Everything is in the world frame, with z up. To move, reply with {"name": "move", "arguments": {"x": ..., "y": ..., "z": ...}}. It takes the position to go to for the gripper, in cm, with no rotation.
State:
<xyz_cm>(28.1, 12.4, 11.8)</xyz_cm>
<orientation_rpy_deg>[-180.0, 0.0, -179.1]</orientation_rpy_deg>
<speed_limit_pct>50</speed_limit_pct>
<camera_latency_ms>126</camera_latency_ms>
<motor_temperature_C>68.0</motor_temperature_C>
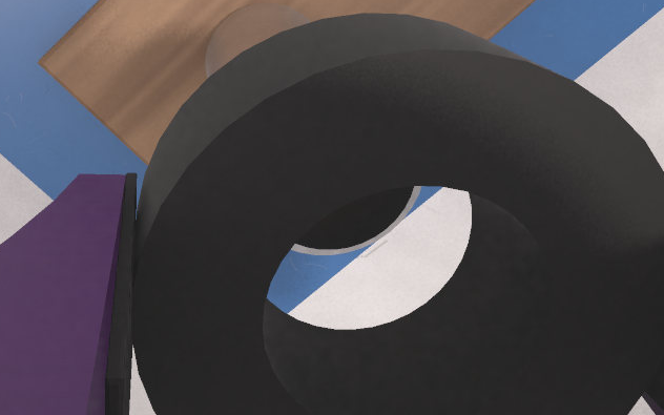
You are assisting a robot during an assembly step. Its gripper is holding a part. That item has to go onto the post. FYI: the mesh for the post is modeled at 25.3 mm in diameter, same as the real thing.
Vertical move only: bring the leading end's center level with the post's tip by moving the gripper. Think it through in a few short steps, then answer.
Now at (28.1, 12.4, 11.8)
Move by (0.0, 0.0, -1.1)
x: 28.1 + 0.0 = 28.1
y: 12.4 + 0.0 = 12.4
z: 11.8 - 1.1 = 10.7
Answer: {"name": "move", "arguments": {"x": 28.1, "y": 12.4, "z": 10.7}}
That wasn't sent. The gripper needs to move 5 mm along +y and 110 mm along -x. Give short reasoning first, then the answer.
Now at (28.1, 12.4, 11.8)
Move by (-11.0, 0.5, 0.0)
x: 28.1 - 11.0 = 17.1
y: 12.4 + 0.5 = 12.9
z: 11.8 + 0.0 = 11.8
Answer: {"name": "move", "arguments": {"x": 17.1, "y": 12.9, "z": 11.8}}
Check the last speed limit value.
50%
